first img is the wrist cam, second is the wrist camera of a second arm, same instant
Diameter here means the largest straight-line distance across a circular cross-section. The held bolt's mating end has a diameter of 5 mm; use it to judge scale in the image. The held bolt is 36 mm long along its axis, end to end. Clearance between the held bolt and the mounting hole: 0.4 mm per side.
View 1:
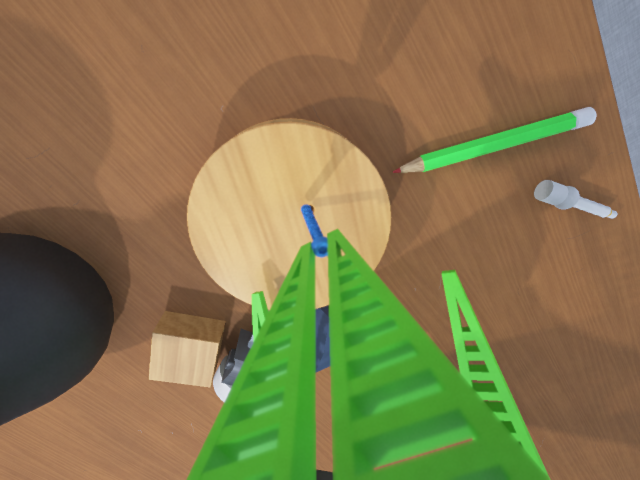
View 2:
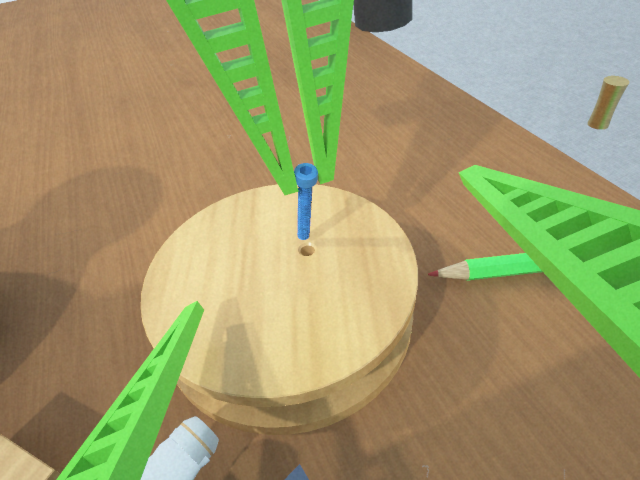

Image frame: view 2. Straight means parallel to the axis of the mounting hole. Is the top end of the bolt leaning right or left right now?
Right
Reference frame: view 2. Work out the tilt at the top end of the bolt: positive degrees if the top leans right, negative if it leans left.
+6°
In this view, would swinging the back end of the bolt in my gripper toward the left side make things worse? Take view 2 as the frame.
No
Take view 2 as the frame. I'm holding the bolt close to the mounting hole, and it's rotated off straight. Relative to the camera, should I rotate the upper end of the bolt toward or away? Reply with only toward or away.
away
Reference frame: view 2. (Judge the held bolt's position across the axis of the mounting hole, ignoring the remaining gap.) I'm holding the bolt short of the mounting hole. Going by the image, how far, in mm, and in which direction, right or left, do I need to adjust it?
0.8 mm, right
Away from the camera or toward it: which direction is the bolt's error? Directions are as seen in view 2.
Away from the camera.
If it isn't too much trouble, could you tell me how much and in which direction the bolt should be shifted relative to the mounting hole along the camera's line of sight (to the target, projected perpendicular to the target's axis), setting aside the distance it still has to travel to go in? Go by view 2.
3.2 mm toward the camera
